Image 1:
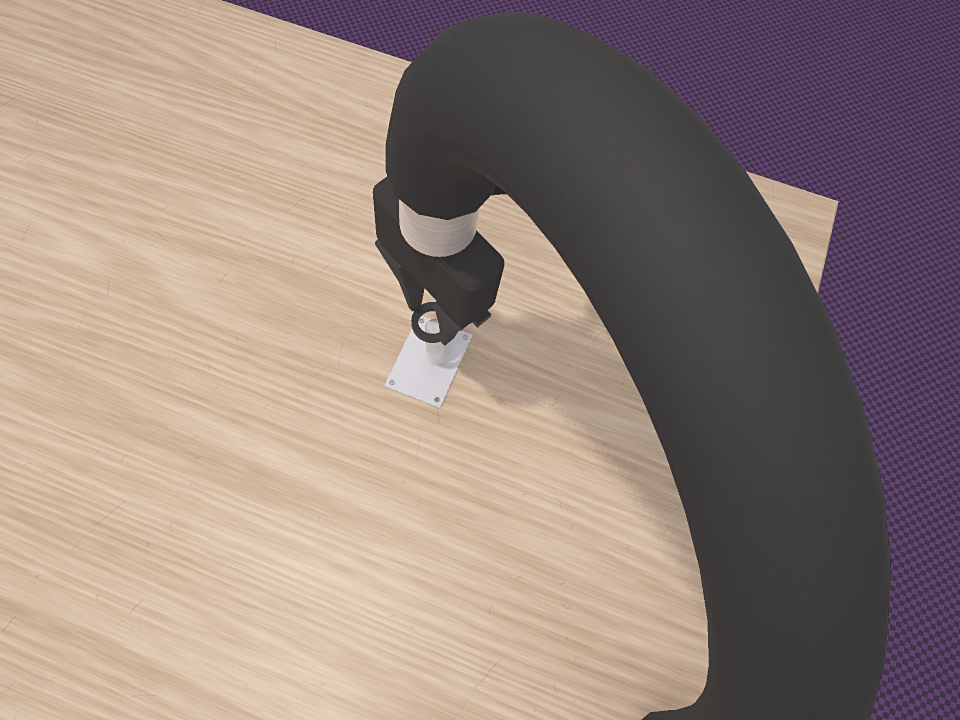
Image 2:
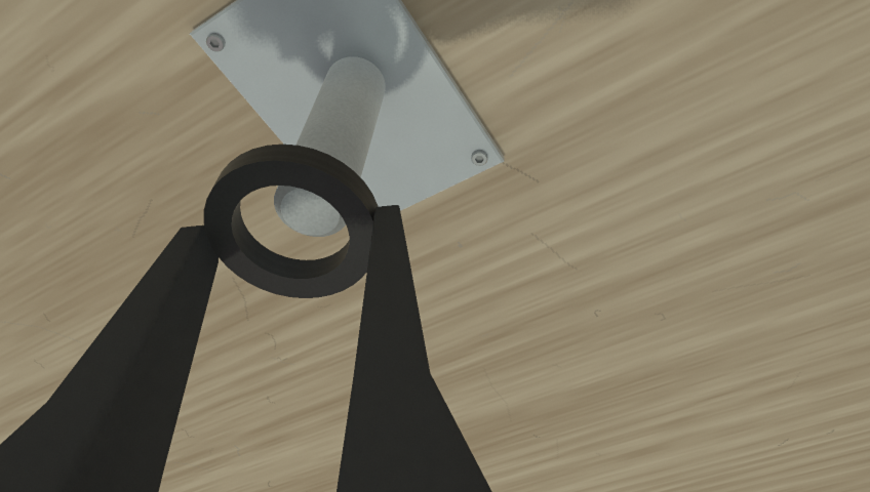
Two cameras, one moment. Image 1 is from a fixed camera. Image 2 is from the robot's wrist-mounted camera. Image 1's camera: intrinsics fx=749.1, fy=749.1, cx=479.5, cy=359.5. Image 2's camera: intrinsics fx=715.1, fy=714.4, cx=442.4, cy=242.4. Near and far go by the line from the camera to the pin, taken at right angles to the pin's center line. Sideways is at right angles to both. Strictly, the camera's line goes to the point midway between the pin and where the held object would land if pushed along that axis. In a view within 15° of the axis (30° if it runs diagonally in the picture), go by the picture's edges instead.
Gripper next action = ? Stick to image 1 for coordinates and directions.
It's lined up and straight, so slide it straight on.
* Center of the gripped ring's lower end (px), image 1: (432, 324)
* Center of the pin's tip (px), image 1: (434, 326)
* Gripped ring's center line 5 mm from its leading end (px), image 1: (432, 321)
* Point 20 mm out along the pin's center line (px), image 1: (434, 316)
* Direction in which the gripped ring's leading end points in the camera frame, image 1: [-0.05, 0.41, 0.91]
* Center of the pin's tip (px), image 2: (310, 212)
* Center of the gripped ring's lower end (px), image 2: (297, 216)
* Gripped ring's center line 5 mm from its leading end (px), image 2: (292, 230)
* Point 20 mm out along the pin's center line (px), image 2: (288, 273)
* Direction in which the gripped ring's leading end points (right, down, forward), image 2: [0.06, -0.62, 0.78]
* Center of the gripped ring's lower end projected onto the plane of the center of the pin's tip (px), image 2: (298, 212)
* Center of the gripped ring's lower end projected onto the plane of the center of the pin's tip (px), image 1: (432, 324)

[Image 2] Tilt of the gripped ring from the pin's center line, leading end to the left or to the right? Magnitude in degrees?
0 degrees
